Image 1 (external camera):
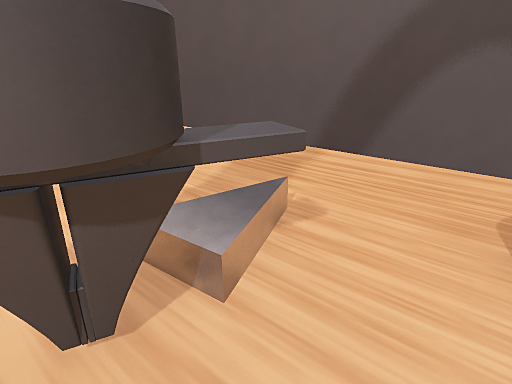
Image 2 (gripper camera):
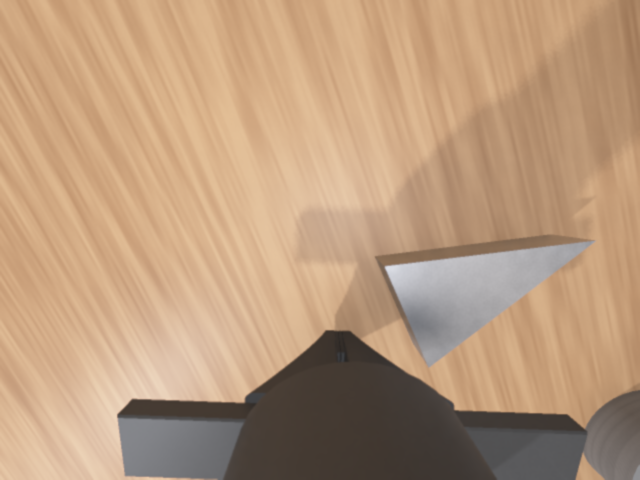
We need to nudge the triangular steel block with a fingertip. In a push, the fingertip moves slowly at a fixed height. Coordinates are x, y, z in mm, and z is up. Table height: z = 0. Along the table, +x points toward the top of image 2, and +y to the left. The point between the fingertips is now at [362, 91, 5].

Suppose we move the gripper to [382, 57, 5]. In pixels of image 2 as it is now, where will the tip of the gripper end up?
[411, 304]

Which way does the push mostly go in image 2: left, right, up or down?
right

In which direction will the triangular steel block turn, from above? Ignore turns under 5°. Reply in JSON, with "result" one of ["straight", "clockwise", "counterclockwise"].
{"result": "straight"}
